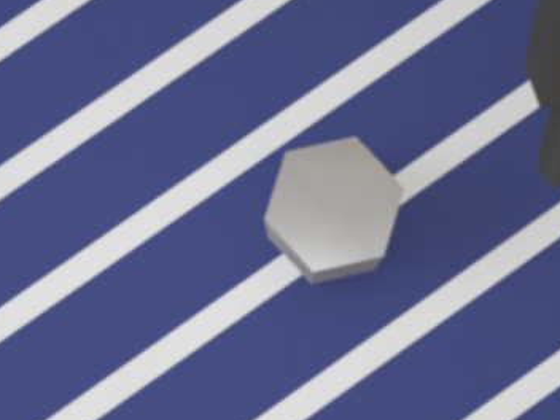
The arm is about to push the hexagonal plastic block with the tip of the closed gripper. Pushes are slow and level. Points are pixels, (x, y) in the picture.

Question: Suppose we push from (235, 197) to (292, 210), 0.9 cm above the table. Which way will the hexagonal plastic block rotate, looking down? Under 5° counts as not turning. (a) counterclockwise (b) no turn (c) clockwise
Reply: b
